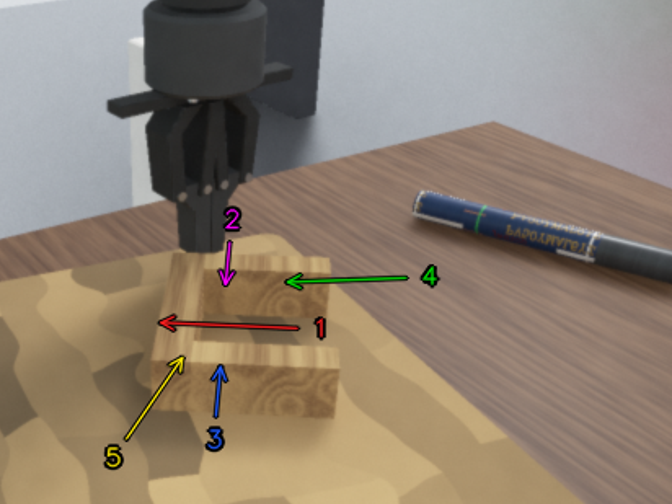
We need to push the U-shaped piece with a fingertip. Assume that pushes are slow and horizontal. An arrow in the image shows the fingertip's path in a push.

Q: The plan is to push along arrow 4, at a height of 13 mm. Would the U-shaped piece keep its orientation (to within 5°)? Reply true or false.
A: false

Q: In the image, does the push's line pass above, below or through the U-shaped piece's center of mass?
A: Above it

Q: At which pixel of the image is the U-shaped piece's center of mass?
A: [226, 327]

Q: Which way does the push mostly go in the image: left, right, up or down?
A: left

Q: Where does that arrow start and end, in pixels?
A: From [406, 278] to [287, 282]
